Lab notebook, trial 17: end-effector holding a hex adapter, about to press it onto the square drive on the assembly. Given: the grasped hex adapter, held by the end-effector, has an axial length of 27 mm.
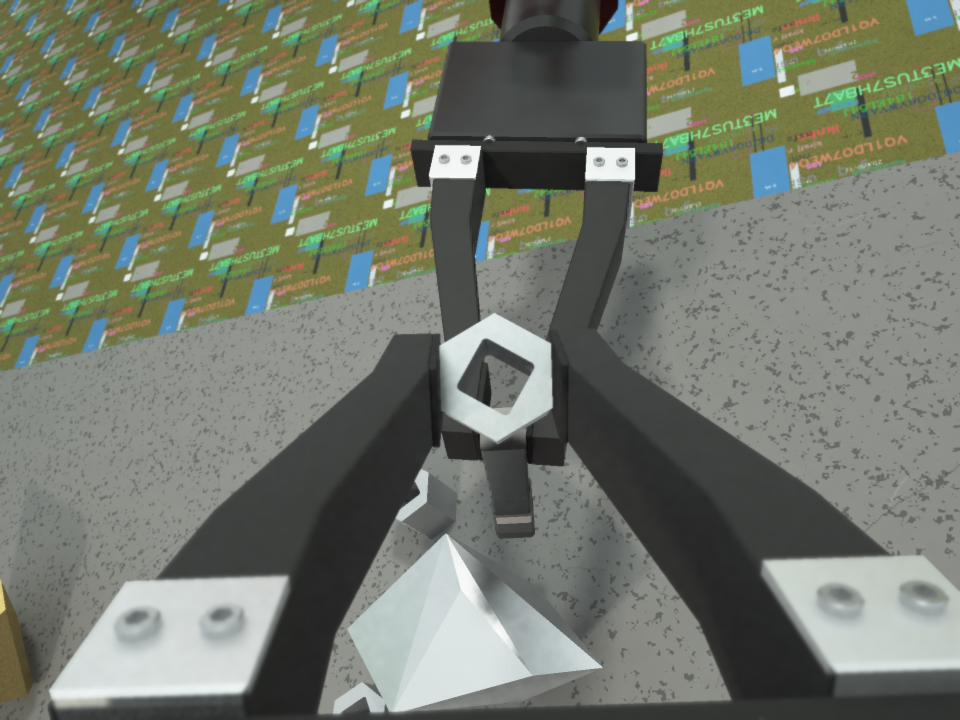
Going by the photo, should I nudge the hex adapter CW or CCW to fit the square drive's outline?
Nudge it 32° CCW.

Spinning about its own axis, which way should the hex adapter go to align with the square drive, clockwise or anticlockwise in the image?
It should go anticlockwise.

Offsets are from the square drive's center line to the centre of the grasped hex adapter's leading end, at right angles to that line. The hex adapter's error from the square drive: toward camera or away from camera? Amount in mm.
Away from camera, 1.8 mm.

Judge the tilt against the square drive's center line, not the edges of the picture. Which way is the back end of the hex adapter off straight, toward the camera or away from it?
Toward the camera, by 20°.

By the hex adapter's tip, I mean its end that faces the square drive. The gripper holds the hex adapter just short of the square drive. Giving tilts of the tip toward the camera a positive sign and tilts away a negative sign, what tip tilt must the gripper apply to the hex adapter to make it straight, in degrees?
+20°
